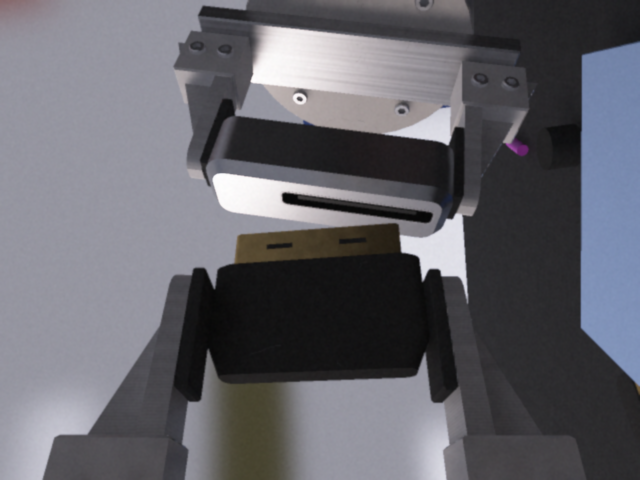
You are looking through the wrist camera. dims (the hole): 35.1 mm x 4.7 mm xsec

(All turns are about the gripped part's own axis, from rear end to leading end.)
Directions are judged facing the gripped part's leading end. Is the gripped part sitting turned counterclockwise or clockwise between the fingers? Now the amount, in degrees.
Clockwise, 8°
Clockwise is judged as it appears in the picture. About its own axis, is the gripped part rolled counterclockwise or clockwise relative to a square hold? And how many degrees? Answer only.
Counterclockwise, 8°
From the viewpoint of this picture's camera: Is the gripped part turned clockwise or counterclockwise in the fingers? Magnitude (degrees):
Counterclockwise, 8°
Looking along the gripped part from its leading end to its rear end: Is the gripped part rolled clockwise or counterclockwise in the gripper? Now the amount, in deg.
Clockwise, 8°
